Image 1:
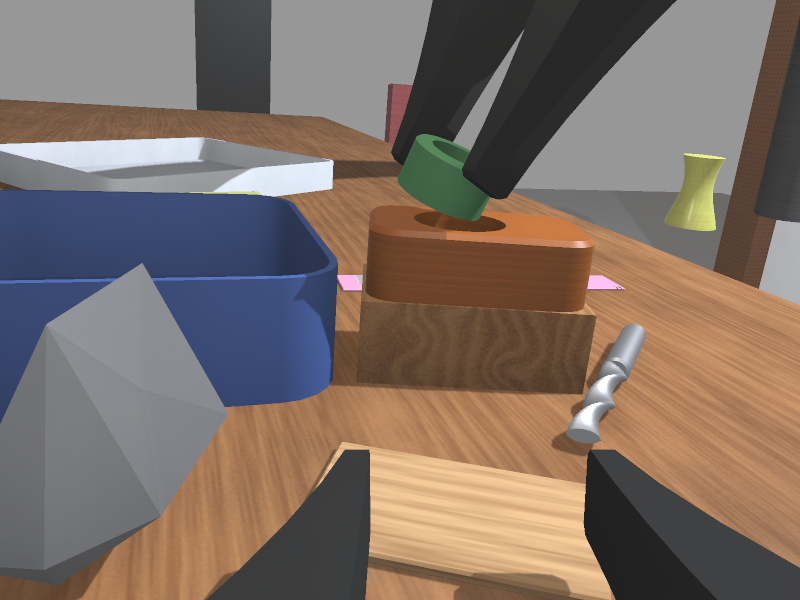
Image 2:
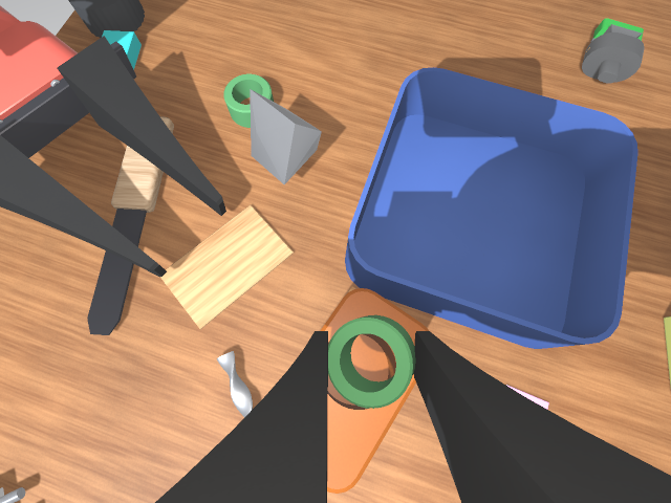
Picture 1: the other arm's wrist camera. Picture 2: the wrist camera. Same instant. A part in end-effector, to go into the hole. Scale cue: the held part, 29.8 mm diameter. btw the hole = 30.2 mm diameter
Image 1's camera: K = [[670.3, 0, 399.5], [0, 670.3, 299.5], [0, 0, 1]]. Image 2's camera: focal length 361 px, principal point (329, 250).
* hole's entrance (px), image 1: (459, 221)
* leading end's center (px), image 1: (439, 197)
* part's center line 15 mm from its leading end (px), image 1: (459, 155)
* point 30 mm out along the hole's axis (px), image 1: (469, 127)
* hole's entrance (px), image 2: (357, 367)
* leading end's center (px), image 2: (375, 355)
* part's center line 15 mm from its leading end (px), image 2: (367, 362)
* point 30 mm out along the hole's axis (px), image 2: (365, 367)
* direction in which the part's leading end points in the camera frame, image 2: [0.30, 0.11, 0.95]
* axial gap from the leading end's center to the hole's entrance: 6.8 mm
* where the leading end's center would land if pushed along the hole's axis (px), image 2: (373, 355)
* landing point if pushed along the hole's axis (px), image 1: (437, 218)
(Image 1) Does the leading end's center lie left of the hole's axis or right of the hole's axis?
left
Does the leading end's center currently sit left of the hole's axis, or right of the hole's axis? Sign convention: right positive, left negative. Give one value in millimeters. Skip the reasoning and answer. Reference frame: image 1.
-7.5
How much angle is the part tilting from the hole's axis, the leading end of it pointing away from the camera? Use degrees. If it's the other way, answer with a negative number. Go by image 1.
6
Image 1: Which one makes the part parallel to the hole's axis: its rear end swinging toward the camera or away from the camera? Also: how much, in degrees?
away, 6 degrees
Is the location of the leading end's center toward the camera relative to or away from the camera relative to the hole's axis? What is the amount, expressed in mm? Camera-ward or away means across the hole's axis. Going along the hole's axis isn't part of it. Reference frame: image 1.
away, 1.7 mm
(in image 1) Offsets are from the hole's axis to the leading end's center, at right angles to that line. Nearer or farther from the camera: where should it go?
nearer
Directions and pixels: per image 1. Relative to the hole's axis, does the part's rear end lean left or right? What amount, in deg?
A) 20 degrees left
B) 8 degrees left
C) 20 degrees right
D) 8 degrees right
C
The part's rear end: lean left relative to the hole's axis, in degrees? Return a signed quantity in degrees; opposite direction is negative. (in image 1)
-20
